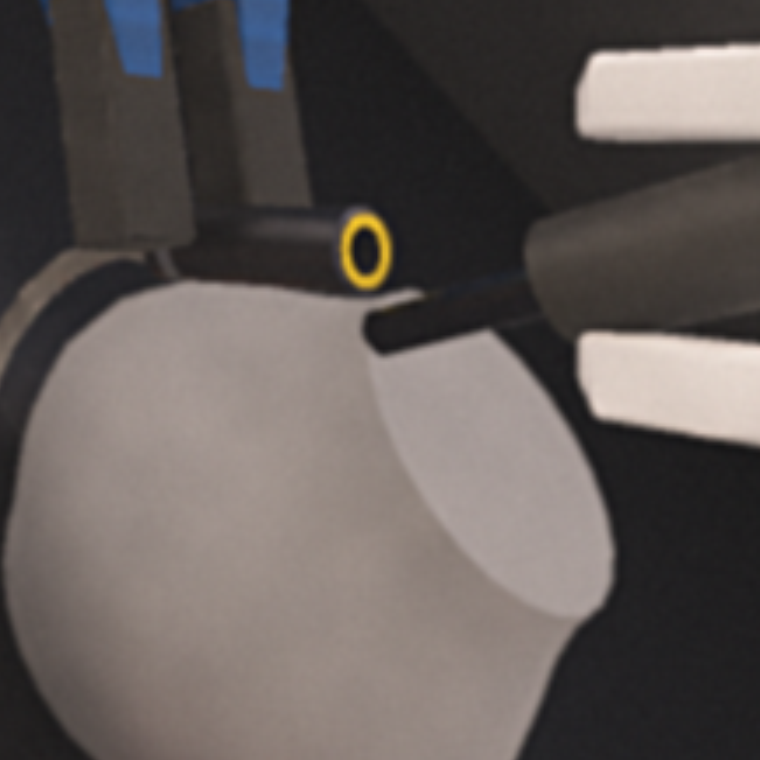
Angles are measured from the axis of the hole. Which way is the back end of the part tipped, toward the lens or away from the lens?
Away from the lens
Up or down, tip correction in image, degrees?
Up 17°
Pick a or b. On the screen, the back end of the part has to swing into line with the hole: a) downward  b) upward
a
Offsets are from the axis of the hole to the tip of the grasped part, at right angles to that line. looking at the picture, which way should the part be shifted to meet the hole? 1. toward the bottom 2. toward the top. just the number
2
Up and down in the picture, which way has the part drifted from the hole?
Down
